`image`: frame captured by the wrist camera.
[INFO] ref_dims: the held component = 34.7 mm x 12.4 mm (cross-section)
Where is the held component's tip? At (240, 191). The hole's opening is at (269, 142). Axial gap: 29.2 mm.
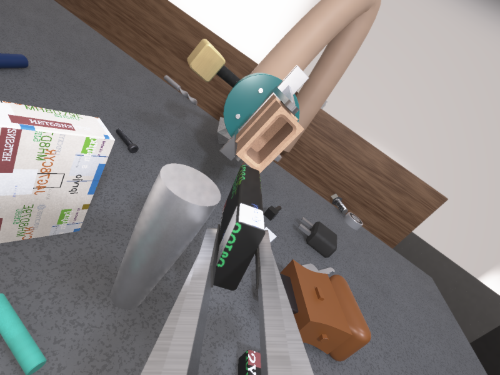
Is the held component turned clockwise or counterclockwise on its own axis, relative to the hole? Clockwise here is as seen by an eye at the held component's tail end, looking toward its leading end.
Counterclockwise

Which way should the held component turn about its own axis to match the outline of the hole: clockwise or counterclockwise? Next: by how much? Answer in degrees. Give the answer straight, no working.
Clockwise, 20.5°

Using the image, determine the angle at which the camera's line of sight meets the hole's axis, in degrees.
15.5°

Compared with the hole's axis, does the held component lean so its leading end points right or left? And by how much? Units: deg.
Right, 0.2°

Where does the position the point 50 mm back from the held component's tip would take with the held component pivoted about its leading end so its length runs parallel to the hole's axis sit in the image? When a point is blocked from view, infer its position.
(237, 239)

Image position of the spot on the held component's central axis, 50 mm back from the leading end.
(237, 239)

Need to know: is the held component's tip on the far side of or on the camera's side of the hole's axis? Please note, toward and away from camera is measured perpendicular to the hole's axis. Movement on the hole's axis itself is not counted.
Far side

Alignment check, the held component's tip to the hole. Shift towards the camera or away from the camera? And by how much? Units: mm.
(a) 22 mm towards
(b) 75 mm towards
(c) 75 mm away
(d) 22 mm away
a

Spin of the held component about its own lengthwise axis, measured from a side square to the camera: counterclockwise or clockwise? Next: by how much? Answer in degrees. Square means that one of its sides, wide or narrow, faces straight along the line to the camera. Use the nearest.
Clockwise, 17.8°

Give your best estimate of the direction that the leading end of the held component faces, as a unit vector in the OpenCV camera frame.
[-0.01, -0.42, 0.91]

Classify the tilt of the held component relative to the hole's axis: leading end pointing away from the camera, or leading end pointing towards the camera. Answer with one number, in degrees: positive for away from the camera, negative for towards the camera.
-0.4

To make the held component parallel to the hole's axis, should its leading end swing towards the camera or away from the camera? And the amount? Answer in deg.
Away, 0.4°

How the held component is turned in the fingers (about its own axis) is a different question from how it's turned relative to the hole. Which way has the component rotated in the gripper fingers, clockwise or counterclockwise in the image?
Clockwise

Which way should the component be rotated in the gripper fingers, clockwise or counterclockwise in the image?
Counterclockwise

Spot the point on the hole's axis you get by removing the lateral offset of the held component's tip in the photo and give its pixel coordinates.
(273, 155)
